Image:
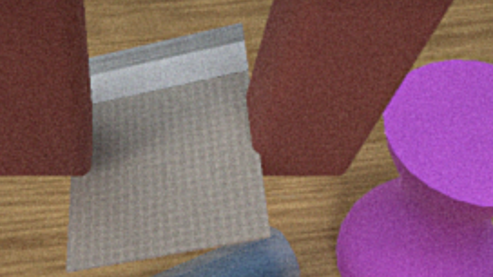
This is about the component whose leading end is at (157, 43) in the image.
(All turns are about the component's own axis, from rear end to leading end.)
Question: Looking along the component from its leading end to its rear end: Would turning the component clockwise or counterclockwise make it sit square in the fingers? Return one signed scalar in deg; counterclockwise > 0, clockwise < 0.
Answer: +17
